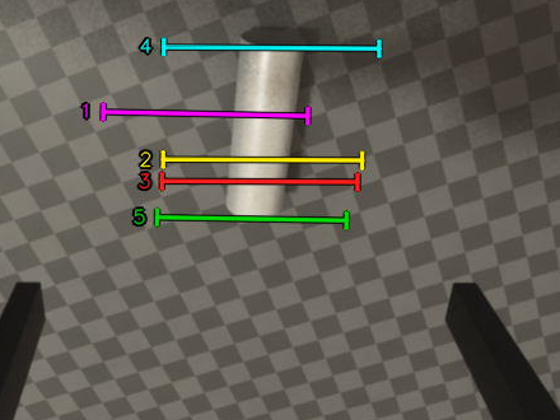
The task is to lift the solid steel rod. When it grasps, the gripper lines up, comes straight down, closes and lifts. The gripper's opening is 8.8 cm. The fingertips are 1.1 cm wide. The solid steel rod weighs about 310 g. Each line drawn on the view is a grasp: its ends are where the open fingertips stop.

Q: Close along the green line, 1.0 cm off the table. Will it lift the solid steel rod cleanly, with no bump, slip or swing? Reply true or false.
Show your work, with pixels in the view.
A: Open fingertips: (157, 217) and (346, 220)
Way in: clear.
Between the pads: nothing. They close 0.4 cm to the side of it.
Answer: false
